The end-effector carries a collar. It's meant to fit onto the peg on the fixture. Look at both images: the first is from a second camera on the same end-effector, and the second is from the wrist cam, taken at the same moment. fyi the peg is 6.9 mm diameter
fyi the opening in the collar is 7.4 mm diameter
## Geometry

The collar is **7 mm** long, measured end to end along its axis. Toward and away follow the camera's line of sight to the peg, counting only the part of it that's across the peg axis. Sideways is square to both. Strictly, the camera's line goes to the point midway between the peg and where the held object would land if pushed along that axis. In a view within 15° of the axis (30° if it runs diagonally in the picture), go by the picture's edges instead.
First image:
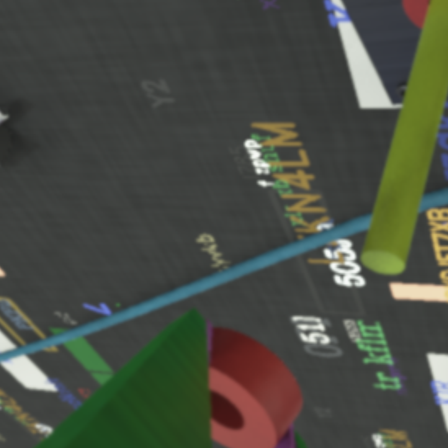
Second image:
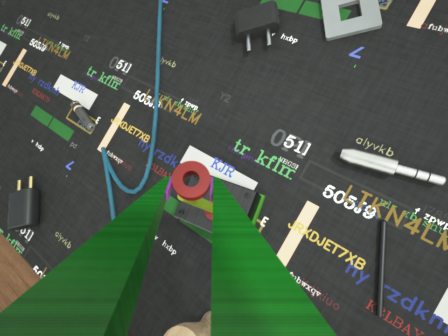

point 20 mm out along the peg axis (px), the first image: [352, 379]
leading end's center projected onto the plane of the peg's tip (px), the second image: [213, 195]
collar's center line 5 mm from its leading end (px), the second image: [191, 179]
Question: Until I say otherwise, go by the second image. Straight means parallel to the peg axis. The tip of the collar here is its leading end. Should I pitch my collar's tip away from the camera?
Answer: No.
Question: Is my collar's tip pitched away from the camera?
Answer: Yes.
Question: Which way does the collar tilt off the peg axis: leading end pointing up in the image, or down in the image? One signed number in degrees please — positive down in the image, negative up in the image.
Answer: +11
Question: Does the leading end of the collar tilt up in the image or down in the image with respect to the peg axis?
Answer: down
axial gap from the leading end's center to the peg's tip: 28 mm
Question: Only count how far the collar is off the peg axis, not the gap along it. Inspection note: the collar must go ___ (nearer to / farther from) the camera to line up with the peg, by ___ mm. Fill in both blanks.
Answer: Farther from, 17 mm
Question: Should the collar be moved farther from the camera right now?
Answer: Yes
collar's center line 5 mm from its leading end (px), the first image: [227, 400]
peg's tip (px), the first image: [382, 262]
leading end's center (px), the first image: [248, 373]
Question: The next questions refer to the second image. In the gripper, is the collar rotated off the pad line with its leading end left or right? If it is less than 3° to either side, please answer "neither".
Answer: neither
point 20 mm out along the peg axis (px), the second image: [165, 187]
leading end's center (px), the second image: [192, 182]
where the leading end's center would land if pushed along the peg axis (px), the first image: [303, 197]
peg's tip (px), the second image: [182, 194]
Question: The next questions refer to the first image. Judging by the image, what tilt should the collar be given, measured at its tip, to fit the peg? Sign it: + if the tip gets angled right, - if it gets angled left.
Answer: -17°
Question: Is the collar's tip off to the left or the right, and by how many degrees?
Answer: The right, 17°
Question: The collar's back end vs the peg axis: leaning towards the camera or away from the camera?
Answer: towards
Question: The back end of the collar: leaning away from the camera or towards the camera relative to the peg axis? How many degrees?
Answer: towards, 11°
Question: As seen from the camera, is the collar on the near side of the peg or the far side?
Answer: near
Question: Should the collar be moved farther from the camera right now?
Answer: Yes
